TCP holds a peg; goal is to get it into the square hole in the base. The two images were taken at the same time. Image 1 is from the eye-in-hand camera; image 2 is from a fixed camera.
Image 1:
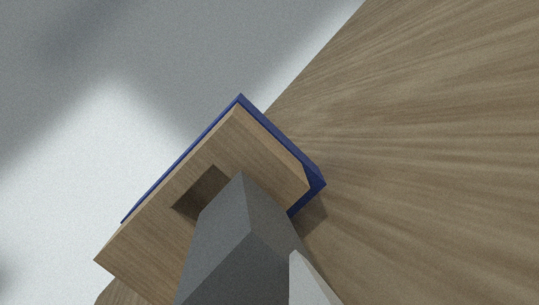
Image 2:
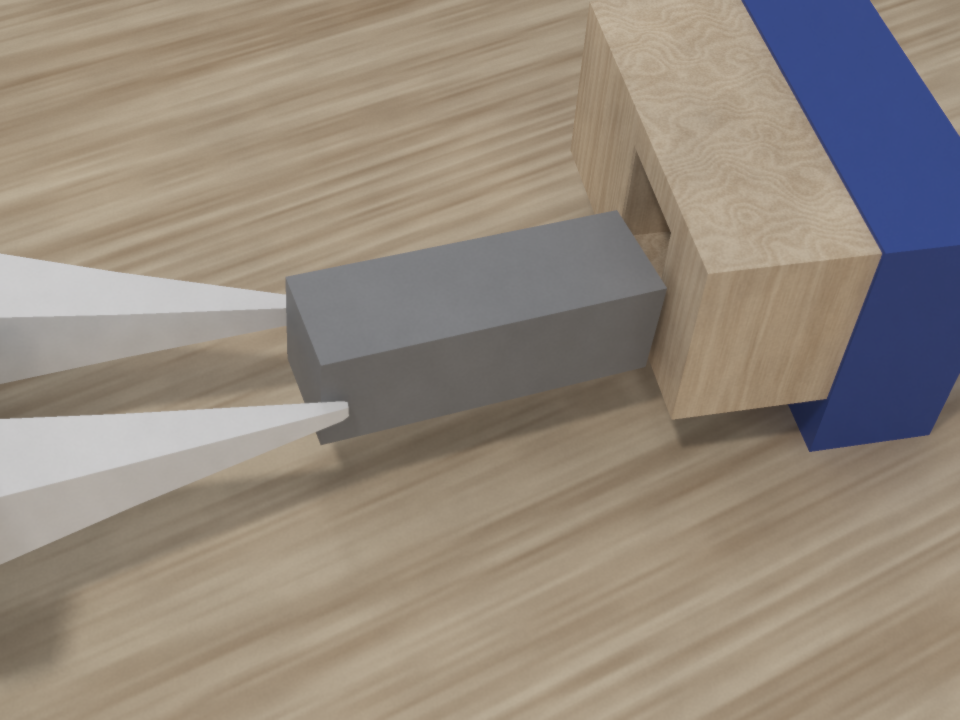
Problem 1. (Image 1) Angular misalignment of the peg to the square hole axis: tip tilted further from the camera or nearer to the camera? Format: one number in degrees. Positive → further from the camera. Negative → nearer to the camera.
9
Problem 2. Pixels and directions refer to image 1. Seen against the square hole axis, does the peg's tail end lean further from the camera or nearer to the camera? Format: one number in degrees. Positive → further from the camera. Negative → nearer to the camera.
-9
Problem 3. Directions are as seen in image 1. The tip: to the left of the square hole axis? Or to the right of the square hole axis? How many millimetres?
right, 14.7 mm
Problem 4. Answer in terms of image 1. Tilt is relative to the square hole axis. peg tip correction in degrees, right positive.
3
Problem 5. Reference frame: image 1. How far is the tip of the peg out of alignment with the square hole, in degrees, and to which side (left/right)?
3 degrees, left
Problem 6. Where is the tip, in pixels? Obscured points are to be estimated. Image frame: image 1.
(242, 211)
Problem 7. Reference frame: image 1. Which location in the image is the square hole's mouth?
(215, 207)
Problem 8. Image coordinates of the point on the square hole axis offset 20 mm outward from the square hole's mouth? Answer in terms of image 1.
(210, 223)
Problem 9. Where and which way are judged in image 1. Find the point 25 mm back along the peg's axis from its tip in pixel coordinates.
(243, 226)
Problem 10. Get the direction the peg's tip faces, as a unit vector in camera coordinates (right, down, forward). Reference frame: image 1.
[-0.11, -0.12, 0.99]
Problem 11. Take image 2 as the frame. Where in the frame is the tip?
(631, 288)
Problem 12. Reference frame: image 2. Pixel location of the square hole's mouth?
(642, 235)
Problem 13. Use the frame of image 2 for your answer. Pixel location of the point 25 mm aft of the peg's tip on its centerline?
(551, 306)
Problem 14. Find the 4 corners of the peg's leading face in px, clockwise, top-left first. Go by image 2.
(617, 210), (667, 288), (645, 366), (599, 289)
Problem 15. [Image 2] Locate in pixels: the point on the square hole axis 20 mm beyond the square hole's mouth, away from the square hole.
(575, 242)
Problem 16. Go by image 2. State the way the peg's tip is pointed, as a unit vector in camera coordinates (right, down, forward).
[0.93, -0.21, 0.30]
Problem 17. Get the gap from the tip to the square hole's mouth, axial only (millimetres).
4.8 mm
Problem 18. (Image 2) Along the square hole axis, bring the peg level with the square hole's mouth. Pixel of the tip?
(647, 287)
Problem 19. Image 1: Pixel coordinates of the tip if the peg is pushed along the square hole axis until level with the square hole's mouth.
(242, 207)
